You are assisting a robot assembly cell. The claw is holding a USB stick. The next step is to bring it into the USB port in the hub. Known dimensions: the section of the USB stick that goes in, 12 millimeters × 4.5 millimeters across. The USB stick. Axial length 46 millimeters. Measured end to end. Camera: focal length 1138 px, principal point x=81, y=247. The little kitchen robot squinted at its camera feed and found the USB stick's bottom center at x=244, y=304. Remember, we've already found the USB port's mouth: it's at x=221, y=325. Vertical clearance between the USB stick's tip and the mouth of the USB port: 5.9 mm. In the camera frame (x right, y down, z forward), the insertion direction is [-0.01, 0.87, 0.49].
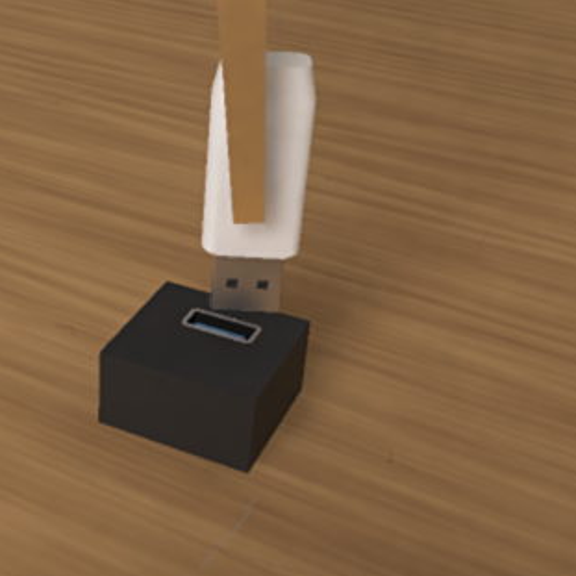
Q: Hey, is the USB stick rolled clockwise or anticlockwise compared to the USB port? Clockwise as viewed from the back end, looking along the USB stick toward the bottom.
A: Anticlockwise
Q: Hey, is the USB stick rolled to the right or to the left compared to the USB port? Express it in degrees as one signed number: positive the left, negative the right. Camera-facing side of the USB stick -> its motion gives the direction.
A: -23
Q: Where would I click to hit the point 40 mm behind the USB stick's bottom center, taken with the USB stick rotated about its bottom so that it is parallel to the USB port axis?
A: x=263, y=94
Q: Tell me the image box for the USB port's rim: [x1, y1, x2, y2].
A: [184, 310, 258, 341]
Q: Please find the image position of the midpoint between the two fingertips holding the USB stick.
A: x=247, y=199
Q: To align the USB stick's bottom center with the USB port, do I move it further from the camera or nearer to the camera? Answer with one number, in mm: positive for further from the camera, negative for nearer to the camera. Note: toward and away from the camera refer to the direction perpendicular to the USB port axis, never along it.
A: 1.7
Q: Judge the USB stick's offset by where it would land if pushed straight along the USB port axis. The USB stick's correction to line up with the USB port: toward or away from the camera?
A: Away
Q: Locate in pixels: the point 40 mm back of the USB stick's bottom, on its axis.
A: x=263, y=94
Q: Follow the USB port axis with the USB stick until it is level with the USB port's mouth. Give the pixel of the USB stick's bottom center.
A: x=241, y=332
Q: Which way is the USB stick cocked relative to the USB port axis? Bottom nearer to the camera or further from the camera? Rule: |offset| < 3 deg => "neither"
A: neither
